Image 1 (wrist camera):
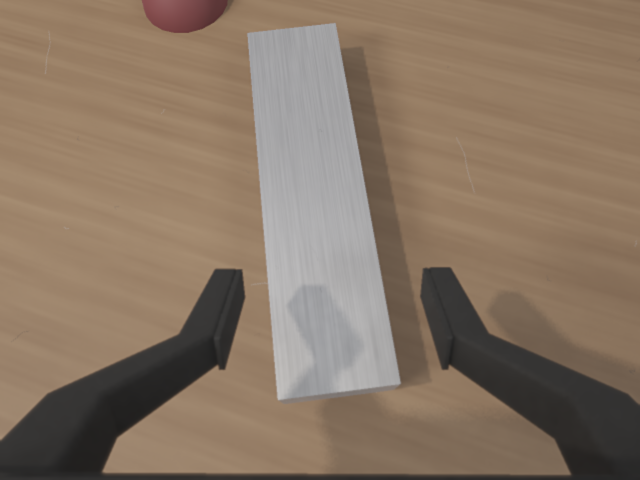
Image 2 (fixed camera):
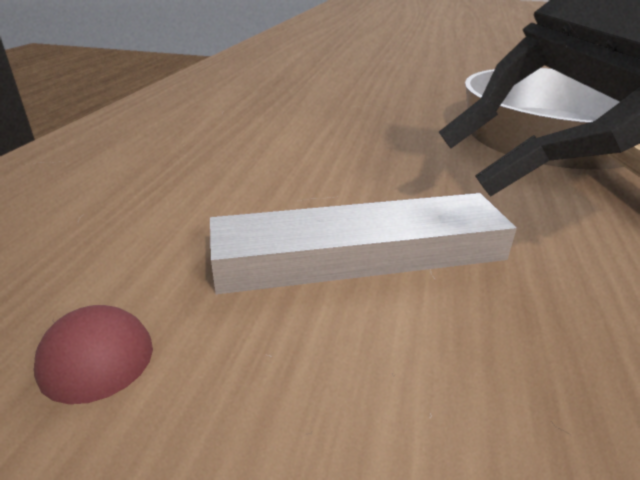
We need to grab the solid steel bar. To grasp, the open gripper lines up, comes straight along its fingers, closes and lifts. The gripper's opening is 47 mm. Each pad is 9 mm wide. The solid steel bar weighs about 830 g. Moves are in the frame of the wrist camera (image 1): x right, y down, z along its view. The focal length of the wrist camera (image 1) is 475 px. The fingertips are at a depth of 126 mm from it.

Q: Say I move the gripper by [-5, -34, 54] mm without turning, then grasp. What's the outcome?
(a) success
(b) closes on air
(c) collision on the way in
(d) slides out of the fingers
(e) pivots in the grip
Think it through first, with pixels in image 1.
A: Open fingertips: [252, 181] and [376, 179]
Their height above the table: 11 mm
Way in: clear.
The fingers overlap it by 18 mm from their tips.
Width at the pads: 39 mm
Once gripped, the pads press on it about 10° from head-on.
Weight: about 830 g
Center of mass: [312, 192]
The pads can hold that.
Answer: a
